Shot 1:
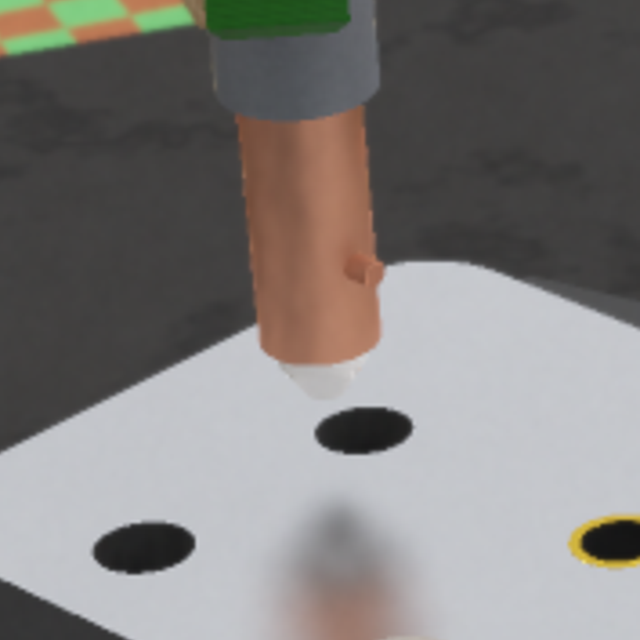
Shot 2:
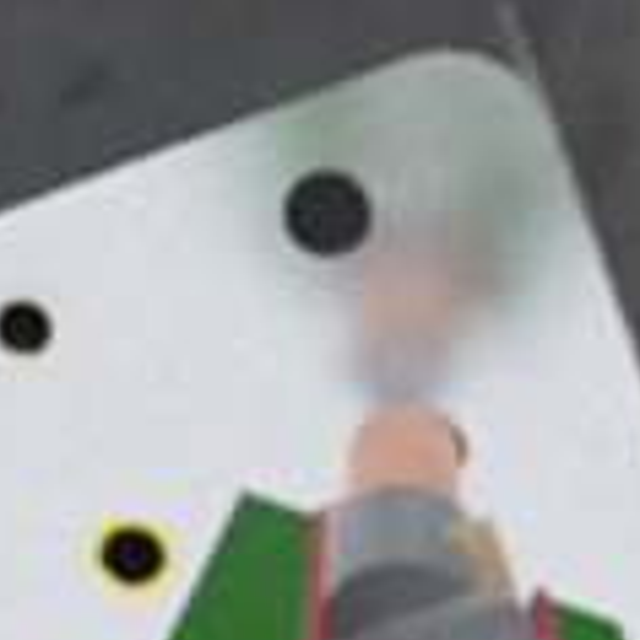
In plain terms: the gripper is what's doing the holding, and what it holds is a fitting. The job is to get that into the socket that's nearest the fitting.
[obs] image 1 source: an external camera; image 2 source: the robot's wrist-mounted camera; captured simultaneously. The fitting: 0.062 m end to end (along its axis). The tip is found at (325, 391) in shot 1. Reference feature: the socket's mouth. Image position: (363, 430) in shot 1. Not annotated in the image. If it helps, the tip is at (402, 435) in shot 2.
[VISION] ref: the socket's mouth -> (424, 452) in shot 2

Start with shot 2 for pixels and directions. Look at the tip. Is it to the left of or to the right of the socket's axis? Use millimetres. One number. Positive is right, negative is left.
-2.1
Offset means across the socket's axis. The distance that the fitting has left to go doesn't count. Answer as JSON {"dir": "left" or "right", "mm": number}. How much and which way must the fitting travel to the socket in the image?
{"dir": "right", "mm": 2.1}
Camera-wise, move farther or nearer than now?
Farther
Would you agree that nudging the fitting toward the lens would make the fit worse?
Yes
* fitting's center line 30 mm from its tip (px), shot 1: (297, 83)
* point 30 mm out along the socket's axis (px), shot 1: (337, 128)
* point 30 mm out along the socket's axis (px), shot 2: (427, 574)
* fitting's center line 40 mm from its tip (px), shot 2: (402, 610)
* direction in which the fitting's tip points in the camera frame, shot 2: [0.00, -0.42, 0.91]
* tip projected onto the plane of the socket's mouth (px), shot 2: (403, 414)
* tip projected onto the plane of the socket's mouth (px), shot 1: (331, 452)
